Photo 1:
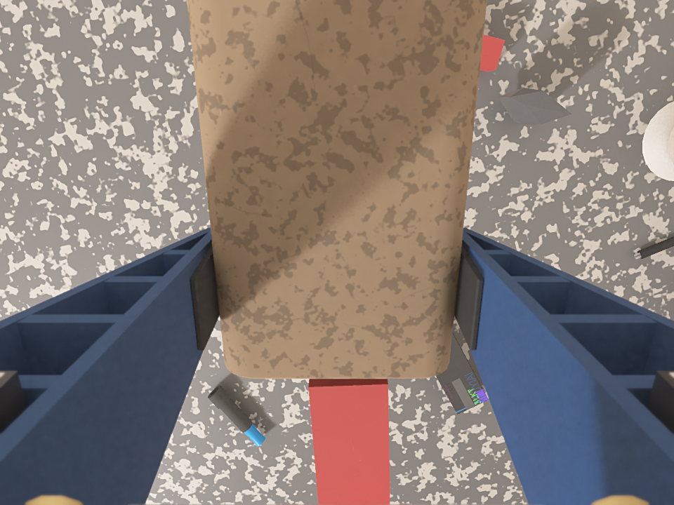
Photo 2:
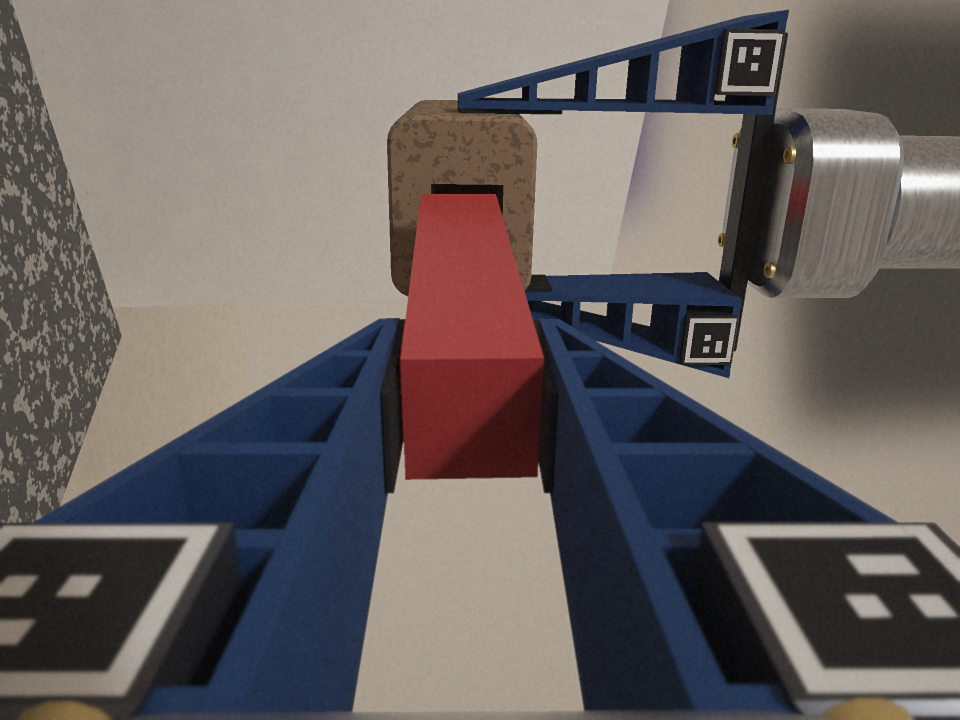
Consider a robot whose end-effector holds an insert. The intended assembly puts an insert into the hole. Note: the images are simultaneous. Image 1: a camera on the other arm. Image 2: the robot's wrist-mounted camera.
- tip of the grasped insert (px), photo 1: [347, 362]
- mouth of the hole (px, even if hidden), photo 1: [346, 334]
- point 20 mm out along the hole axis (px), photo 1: [345, 396]
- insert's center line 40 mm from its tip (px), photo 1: [353, 476]
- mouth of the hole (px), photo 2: [466, 220]
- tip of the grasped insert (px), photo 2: [458, 230]
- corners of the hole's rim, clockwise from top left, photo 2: [430, 183], [503, 184], [501, 255], [431, 255]
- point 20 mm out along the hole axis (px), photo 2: [467, 236]
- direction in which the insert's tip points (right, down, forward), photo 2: [-0.05, -0.43, 0.90]
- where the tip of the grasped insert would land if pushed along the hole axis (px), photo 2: [458, 222]
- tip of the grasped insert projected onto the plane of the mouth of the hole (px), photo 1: [348, 329]
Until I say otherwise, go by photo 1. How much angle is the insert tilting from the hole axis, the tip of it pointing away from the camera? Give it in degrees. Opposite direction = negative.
+1
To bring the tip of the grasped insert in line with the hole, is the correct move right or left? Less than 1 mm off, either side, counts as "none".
none
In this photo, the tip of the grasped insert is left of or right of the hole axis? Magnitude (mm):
right, 0.5 mm
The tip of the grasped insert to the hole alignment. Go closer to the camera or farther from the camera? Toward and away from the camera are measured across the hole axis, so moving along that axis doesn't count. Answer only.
closer
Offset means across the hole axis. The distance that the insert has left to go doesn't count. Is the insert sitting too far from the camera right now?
Yes
